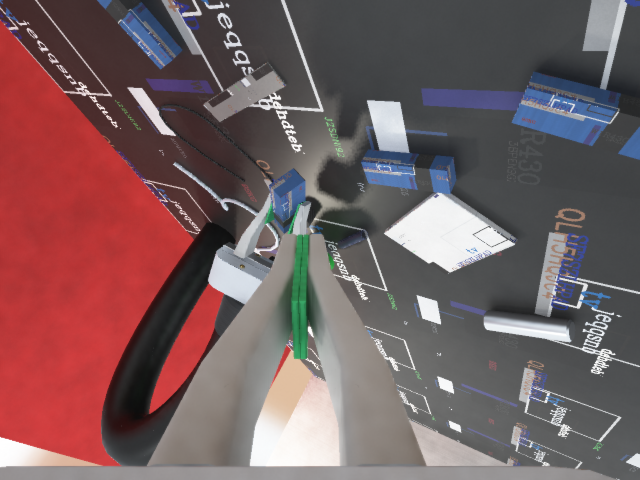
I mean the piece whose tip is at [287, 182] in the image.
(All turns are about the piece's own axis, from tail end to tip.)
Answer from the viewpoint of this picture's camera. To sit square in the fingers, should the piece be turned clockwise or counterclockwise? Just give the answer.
Counterclockwise
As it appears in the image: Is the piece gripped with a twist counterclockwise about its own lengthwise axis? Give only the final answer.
No
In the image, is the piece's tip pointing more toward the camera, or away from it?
Toward
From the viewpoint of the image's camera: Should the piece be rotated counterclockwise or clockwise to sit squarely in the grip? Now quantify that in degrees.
22 degrees counterclockwise
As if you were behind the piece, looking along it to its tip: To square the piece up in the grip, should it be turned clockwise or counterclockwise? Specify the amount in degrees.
22 degrees clockwise
